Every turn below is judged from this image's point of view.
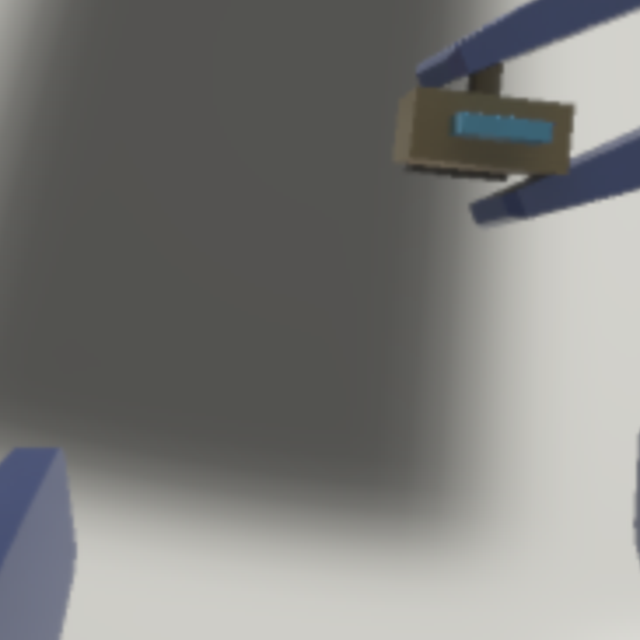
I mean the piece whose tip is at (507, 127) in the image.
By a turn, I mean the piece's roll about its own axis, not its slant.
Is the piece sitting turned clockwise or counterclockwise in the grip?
Clockwise

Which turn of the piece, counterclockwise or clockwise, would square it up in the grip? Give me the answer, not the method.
Counterclockwise
